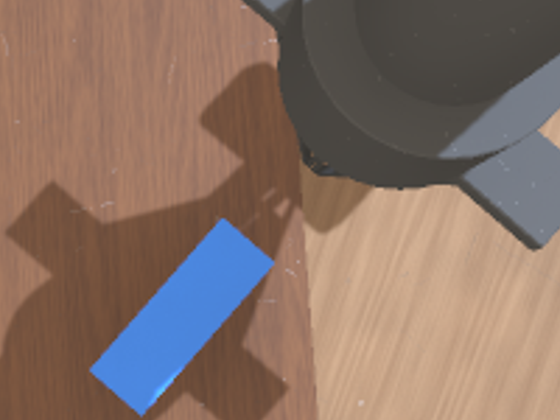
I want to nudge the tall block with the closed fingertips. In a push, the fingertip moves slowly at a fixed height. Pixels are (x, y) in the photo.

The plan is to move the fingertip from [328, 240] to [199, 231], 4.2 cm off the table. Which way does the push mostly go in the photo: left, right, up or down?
left

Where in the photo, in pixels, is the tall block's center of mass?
[177, 321]

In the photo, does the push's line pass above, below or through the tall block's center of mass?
Above it

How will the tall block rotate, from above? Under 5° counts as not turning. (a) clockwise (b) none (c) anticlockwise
c
